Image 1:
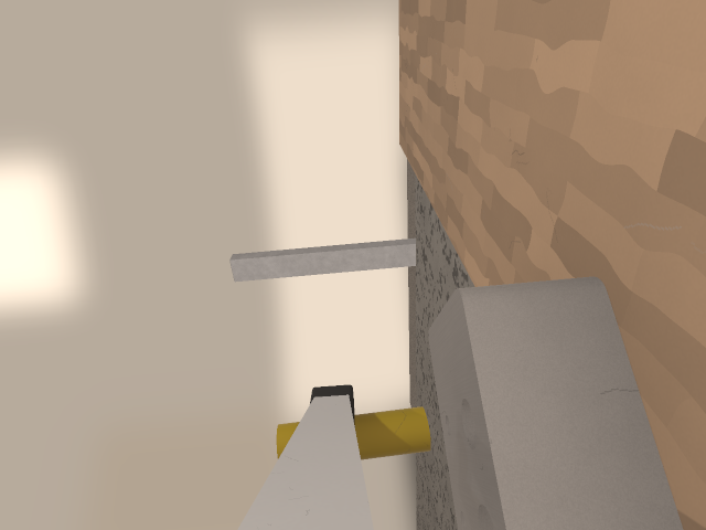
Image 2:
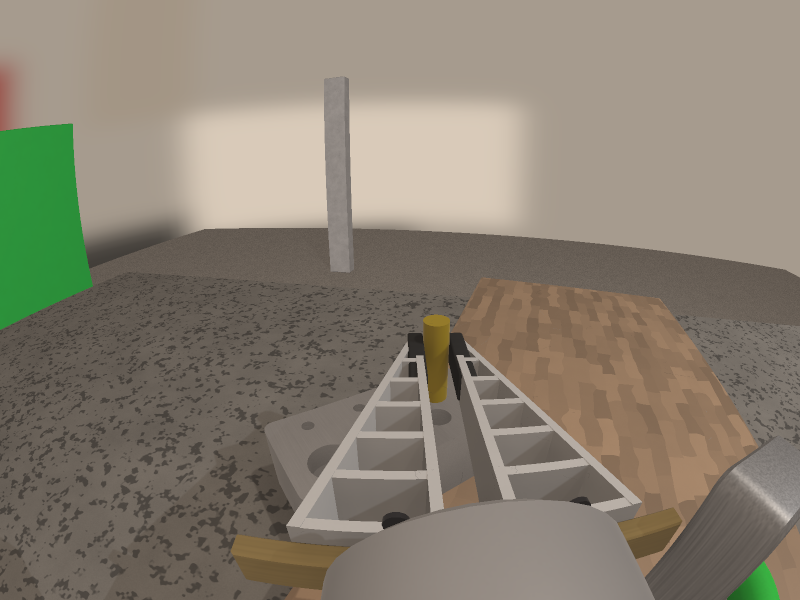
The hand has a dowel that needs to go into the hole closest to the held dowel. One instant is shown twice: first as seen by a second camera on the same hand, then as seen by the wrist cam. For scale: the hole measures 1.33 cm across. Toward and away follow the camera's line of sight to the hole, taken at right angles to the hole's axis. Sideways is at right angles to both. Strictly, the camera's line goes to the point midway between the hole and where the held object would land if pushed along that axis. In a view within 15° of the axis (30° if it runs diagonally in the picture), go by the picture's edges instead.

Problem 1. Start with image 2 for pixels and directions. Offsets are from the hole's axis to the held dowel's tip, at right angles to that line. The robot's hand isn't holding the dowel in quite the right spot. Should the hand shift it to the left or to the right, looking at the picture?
It should shift it to the right.

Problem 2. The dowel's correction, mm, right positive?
2.3 mm

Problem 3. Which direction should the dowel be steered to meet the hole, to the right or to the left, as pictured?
It should be steered to the right.

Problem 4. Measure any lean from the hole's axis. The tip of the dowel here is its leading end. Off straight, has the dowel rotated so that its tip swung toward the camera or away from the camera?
Away from the camera

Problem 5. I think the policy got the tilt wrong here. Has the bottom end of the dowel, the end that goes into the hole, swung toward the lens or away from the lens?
away

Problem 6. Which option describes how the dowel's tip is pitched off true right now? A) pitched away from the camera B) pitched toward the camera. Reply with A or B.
A

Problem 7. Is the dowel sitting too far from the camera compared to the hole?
Yes

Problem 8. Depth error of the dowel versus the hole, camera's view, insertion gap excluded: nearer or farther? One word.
farther

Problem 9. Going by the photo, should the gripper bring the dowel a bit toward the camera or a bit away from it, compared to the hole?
A bit toward the camera, 2.4 mm.
